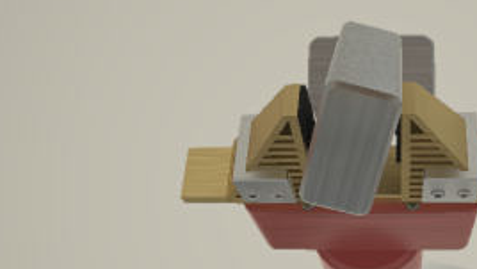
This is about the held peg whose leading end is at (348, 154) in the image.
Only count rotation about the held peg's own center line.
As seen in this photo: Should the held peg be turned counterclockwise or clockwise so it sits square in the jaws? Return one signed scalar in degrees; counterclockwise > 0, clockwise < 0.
16
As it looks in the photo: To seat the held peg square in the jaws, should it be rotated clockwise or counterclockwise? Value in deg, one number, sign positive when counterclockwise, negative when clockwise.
16
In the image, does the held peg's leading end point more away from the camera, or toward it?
Toward
